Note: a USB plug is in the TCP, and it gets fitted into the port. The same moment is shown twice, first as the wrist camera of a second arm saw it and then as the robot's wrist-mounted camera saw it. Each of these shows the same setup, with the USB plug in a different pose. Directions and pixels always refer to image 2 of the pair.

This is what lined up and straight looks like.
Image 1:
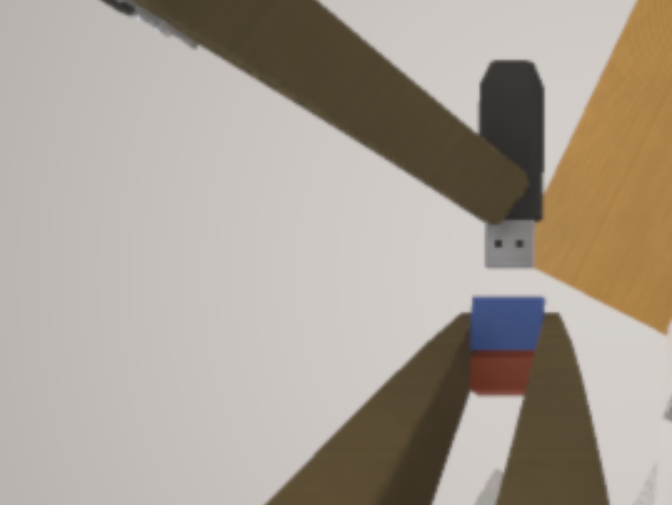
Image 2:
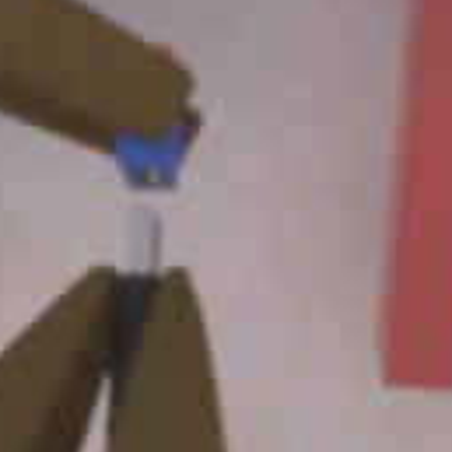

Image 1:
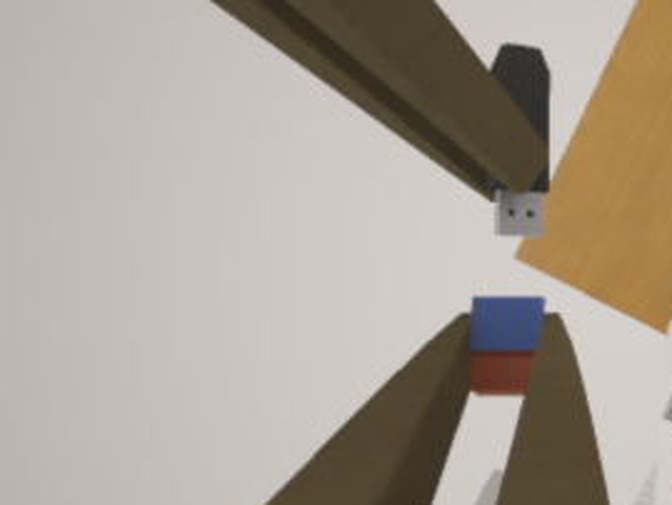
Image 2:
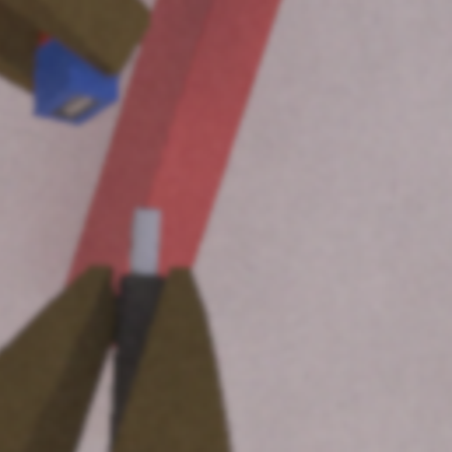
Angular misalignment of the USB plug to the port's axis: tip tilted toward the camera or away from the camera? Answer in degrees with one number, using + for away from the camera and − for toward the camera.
0

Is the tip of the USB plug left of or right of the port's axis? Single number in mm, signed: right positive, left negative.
14

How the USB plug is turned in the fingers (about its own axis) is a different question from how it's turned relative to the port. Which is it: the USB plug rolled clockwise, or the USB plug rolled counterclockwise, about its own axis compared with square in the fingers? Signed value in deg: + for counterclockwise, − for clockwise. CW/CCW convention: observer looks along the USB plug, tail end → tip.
-11

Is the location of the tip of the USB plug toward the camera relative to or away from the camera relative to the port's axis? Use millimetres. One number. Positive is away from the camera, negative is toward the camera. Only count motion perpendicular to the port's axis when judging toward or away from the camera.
6

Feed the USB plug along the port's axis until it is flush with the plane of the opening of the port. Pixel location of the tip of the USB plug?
(150, 126)

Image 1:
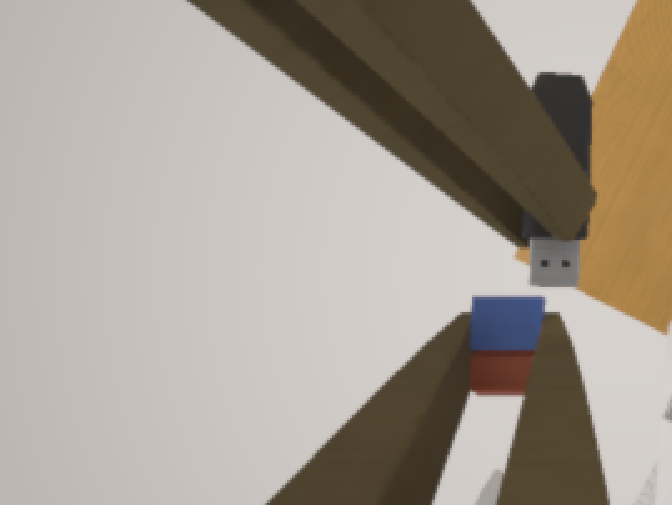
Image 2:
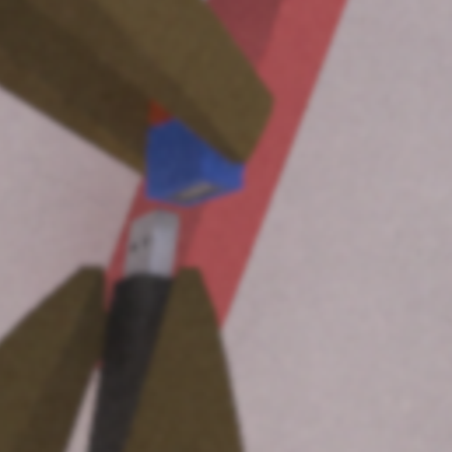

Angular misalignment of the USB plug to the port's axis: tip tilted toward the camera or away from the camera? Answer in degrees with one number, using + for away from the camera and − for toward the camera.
1

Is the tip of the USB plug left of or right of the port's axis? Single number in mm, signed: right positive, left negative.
-7

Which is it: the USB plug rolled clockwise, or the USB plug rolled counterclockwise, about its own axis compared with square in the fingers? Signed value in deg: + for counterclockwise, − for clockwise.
-31

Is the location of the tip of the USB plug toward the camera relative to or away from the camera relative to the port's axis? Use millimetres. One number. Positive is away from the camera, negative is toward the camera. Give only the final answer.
9

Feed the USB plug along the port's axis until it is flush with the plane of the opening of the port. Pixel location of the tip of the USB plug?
(156, 204)
